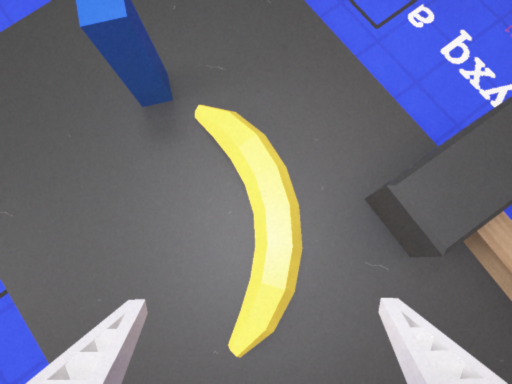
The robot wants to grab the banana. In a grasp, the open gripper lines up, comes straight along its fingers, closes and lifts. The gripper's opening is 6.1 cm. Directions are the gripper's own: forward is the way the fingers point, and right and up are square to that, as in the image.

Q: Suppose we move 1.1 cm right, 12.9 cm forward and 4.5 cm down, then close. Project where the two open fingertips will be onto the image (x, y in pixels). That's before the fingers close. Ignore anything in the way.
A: (231, 222) and (324, 221)

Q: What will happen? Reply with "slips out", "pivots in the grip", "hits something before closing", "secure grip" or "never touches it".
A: secure grip

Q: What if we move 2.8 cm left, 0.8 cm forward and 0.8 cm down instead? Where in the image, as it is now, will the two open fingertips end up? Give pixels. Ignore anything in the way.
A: (64, 308) and (270, 307)

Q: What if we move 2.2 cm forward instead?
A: (166, 258) and (356, 257)
